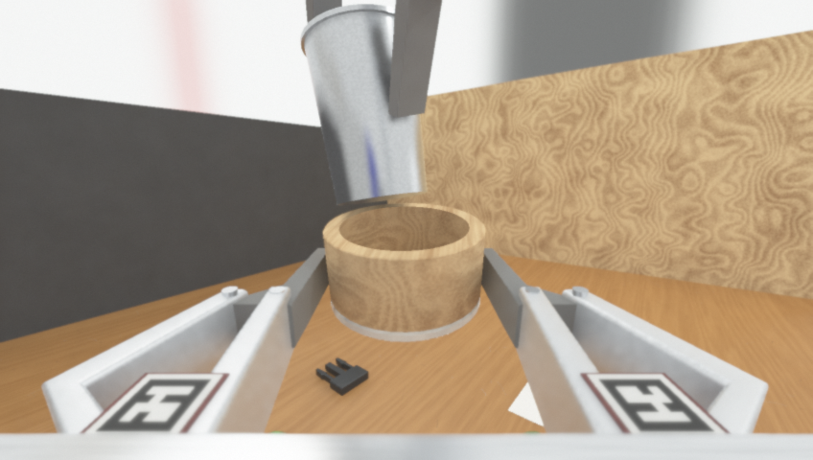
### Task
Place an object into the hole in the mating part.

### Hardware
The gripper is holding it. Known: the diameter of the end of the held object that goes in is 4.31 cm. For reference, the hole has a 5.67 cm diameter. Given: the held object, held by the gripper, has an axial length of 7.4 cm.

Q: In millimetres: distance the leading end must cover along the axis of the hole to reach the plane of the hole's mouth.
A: 7.7 mm

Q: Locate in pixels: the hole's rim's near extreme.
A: (407, 251)

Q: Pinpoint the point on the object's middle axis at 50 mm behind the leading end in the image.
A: (366, 92)

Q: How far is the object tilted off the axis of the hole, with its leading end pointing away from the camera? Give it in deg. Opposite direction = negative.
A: -18

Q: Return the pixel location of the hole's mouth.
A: (404, 224)

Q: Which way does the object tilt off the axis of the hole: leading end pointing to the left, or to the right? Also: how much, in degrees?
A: right, 7°

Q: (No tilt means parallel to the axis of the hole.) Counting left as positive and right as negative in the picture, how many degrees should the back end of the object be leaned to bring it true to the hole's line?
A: -7°

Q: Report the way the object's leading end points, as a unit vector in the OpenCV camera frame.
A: [0.14, 0.99, 0.06]

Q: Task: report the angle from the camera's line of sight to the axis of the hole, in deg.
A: 70°

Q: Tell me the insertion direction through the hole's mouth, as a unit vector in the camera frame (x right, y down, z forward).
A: [0.01, 0.93, 0.36]

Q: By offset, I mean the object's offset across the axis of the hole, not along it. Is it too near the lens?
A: No

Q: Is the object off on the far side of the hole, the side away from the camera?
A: Yes

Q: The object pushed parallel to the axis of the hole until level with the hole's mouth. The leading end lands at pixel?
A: (383, 214)

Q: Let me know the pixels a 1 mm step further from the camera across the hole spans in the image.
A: 0.8

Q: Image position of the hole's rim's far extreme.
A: (402, 206)

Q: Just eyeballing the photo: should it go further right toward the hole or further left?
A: It should go further right.

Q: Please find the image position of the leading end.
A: (382, 198)
